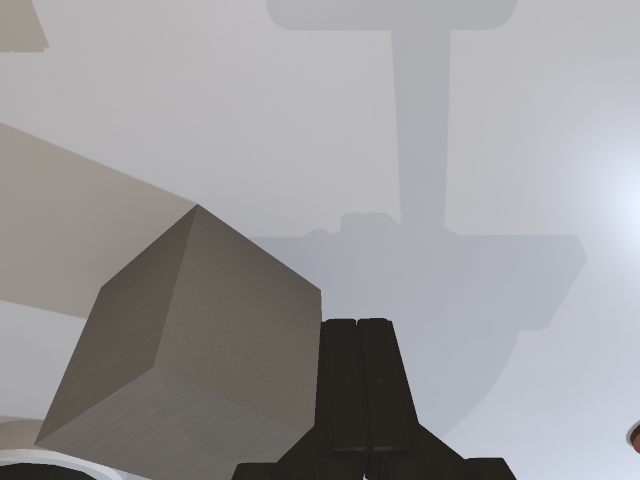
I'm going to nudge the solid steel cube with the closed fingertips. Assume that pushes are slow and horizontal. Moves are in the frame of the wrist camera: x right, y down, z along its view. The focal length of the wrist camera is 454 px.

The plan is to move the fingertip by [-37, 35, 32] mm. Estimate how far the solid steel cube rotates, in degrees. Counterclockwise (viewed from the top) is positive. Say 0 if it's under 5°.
-16

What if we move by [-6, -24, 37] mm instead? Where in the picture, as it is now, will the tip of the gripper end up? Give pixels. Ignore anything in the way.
[328, 242]

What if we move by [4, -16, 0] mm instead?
[368, 276]

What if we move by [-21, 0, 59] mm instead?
[289, 304]

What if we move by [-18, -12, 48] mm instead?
[295, 275]

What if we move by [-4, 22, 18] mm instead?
[337, 397]

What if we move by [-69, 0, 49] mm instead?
[154, 308]

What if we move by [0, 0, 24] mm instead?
[348, 320]
